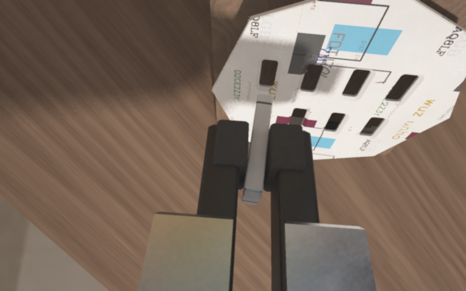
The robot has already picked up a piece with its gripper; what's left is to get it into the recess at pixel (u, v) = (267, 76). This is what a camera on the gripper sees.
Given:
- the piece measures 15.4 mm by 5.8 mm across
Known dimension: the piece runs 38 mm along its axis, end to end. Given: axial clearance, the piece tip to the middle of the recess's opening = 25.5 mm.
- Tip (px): (263, 106)
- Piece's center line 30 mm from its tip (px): (254, 175)
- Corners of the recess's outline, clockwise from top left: (261, 60), (278, 62), (273, 89), (258, 88)
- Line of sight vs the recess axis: 43°
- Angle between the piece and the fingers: 6°
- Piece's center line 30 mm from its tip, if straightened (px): (255, 173)
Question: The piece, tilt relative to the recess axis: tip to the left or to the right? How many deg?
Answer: Right, 1°
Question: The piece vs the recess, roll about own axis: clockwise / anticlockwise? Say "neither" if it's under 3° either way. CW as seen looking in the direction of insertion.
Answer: neither
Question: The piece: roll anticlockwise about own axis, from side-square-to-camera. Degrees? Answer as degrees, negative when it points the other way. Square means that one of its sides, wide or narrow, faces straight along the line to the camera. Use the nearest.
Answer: -2
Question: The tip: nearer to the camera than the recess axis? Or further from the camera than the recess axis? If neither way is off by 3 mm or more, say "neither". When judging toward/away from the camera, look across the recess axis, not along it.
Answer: Nearer
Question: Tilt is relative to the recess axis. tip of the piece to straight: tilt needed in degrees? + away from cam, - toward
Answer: +4°
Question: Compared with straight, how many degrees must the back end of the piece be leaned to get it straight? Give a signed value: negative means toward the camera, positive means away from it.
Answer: -4°
